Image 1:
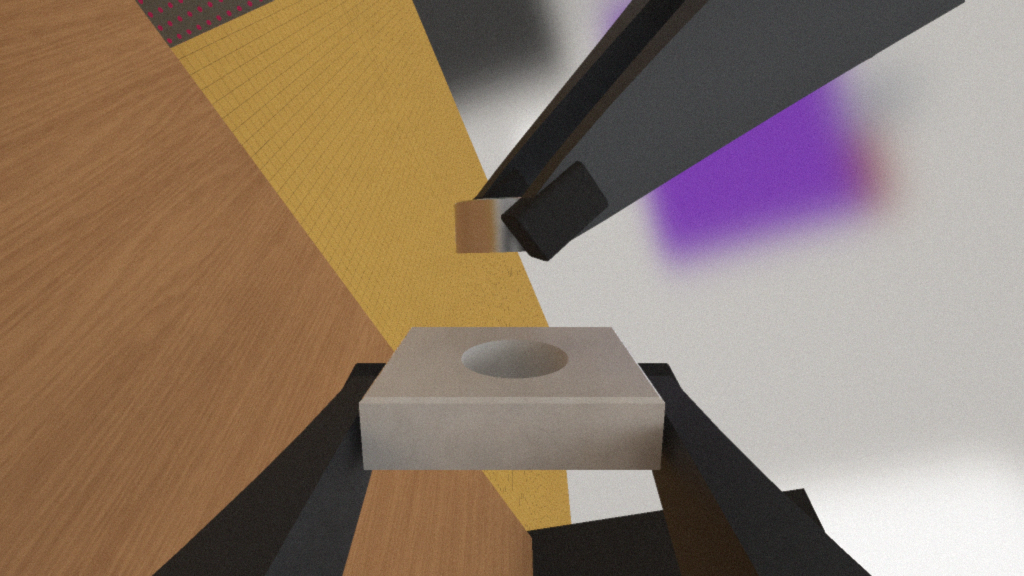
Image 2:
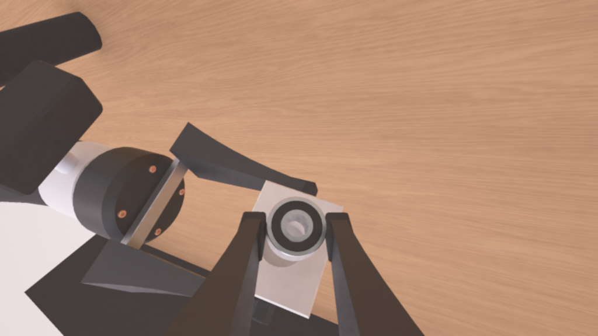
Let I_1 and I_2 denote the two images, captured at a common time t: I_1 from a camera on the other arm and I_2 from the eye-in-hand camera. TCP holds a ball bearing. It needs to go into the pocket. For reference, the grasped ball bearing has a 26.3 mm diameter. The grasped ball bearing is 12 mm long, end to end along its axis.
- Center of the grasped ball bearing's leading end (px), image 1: [508, 251]
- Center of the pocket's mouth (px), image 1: [514, 356]
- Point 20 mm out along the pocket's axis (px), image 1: [514, 278]
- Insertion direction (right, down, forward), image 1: [0.00, 0.98, 0.22]
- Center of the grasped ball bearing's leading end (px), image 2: [294, 231]
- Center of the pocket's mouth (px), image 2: [282, 241]
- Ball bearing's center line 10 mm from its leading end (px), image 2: [296, 226]
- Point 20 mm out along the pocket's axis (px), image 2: [280, 233]
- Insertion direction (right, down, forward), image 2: [0.01, 0.45, 0.89]
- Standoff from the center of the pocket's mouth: 2.57 cm
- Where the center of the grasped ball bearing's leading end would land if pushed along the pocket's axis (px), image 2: [295, 243]
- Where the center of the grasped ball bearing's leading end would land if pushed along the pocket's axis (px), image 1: [508, 347]
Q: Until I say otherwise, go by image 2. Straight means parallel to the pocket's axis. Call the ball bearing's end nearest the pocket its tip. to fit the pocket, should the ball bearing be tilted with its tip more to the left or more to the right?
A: right
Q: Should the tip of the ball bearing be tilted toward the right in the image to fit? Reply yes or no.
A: yes
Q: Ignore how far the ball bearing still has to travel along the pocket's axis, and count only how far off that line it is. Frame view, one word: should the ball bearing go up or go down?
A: up
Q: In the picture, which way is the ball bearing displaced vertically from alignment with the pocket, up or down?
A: Down
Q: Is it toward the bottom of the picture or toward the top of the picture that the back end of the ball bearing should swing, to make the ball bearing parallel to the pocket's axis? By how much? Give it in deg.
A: 1 degree up
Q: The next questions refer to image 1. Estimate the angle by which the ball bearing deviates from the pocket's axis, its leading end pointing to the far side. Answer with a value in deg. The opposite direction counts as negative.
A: -7
